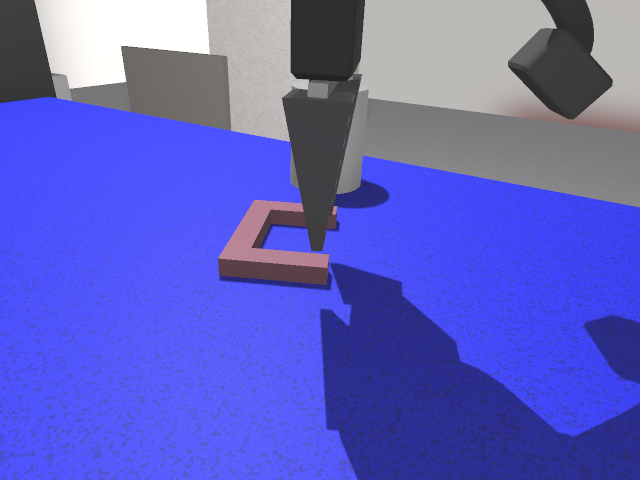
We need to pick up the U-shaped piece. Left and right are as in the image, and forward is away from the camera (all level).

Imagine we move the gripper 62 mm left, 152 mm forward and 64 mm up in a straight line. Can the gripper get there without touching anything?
Yes
